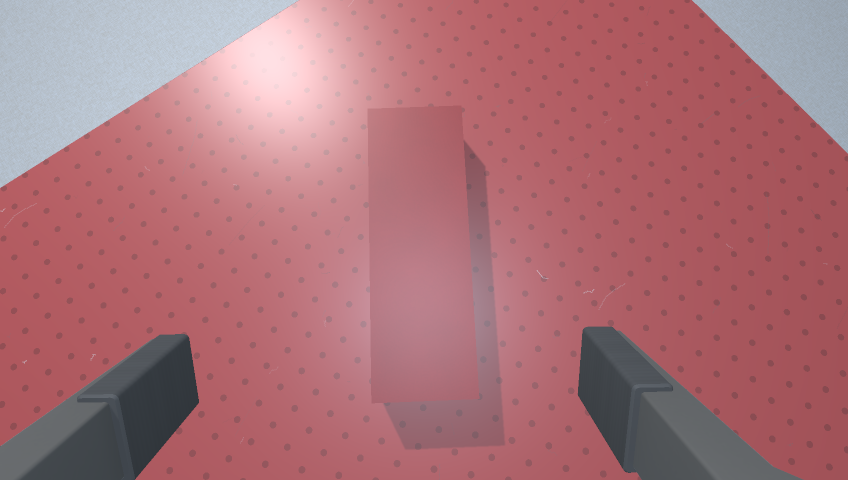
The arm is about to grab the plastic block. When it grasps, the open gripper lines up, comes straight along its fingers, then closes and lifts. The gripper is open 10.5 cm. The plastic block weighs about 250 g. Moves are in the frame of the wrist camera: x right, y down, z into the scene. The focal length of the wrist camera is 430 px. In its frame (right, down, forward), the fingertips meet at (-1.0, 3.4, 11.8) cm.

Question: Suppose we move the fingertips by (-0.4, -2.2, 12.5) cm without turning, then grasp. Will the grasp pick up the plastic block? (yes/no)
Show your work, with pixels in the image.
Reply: Open fingertips: (306, 263) and (493, 259)
Their height above the table: 1.9 cm
Way in: clear.
The fingers overlap it by 2.0 cm from their tips.
Width at the pads: 5.3 cm
Once gripped, the pads press on it head-on.
Weight: about 250 g
Center of mass: (419, 249)
The pads can hold that.
Answer: yes

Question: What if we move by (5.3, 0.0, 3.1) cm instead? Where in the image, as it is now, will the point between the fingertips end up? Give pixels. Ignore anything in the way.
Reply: (549, 339)

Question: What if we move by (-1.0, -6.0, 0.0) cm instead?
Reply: (349, 146)

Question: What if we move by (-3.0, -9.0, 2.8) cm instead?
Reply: (306, 74)

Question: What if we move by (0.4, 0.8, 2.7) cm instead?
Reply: (407, 365)

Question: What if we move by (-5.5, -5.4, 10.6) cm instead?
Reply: (300, 202)

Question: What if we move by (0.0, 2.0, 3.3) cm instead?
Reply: (395, 394)

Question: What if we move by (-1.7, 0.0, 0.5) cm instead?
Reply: (329, 360)

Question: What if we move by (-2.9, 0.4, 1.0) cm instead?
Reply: (291, 370)
